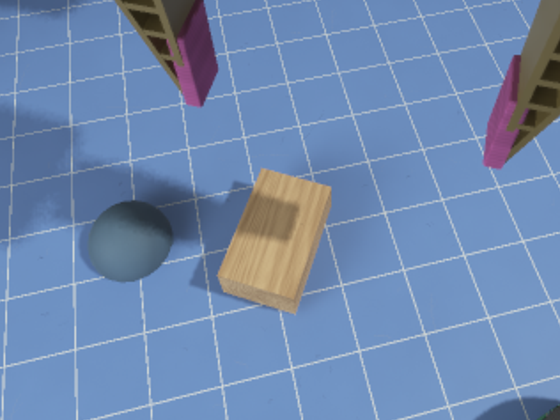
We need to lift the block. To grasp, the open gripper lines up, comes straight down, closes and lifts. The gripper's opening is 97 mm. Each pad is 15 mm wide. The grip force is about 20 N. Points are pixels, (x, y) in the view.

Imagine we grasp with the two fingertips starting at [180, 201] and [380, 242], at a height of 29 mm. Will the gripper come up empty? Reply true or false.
true
